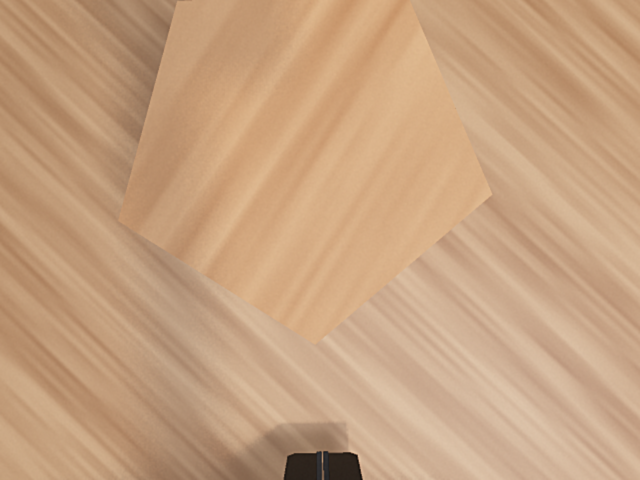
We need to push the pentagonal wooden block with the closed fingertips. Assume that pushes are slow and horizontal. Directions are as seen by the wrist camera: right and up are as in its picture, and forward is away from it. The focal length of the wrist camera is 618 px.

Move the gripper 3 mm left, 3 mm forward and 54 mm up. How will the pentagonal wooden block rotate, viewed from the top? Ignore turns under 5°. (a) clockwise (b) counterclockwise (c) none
c
